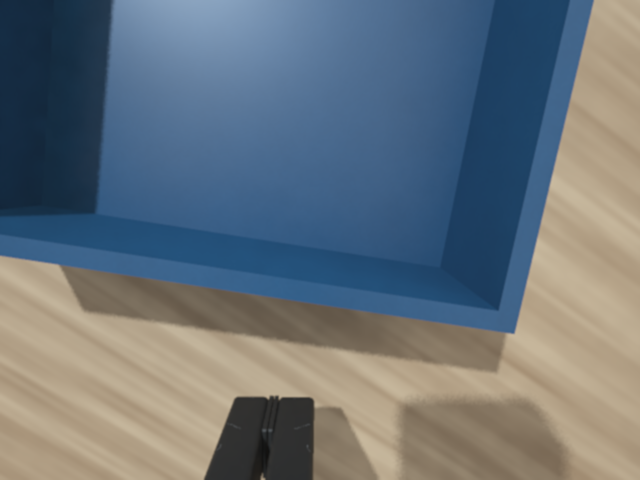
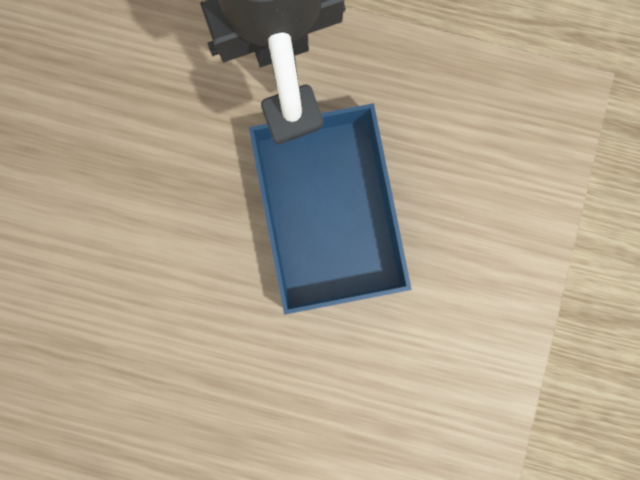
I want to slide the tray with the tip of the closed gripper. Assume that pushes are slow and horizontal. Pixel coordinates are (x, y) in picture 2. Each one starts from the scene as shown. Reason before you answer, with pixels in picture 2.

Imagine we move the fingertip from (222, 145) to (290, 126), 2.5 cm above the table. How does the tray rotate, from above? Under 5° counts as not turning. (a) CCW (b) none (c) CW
Center of mass: (328, 211)
Looking along the push, its line passes 8.7 cm left of the center of mass.
Pushing on the left turns it clockwise.
Answer: c

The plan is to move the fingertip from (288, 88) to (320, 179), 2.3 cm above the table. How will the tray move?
Center of mass: (328, 211)
Looking along the push, its line passes 0.2 cm left of the center of mass.
That leaves almost no lever to turn it.
Answer: It slides along with almost no turn.

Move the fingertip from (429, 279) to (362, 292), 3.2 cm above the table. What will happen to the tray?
Center of mass: (328, 211)
Looking along the push, its line passes 8.2 cm left of the center of mass.
Pushing on the left turns it clockwise.
Answer: It slides, and turns clockwise by about 20° (seen from above).

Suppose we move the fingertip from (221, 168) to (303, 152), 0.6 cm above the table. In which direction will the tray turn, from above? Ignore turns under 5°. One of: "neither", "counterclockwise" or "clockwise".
Center of mass: (328, 211)
Looking along the push, its line passes 6.3 cm left of the center of mass.
Pushing on the left turns it clockwise.
Answer: clockwise

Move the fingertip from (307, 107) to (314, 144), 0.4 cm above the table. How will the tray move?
Center of mass: (328, 211)
Looking along the push, its line passes 0.1 cm right of the center of mass.
That leaves almost no lever to turn it.
Answer: It slides along with almost no turn.

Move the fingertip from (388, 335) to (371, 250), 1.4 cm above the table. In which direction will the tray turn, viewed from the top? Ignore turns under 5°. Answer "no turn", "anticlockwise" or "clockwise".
Center of mass: (328, 211)
Looking along the push, its line passes 3.3 cm right of the center of mass.
Pushing on the right turns it counterclockwise.
Answer: anticlockwise

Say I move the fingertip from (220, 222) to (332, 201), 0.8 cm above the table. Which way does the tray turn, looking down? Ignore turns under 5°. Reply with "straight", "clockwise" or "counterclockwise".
Center of mass: (328, 211)
Looking along the push, its line passes 1.0 cm left of the center of mass.
Pushing on the left turns it clockwise.
Answer: clockwise

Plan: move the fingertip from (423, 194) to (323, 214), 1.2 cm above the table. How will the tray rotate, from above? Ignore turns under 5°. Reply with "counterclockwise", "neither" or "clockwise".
Center of mass: (328, 211)
Looking along the push, its line passes 0.2 cm left of the center of mass.
That leaves almost no lever to turn it.
Answer: neither
